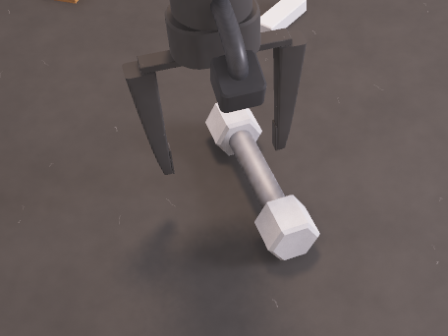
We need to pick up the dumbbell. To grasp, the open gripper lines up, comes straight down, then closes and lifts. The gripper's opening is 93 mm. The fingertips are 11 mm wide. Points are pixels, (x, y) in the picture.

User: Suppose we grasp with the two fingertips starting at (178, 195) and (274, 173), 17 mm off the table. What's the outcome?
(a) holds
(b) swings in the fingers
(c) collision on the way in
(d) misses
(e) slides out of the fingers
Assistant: a
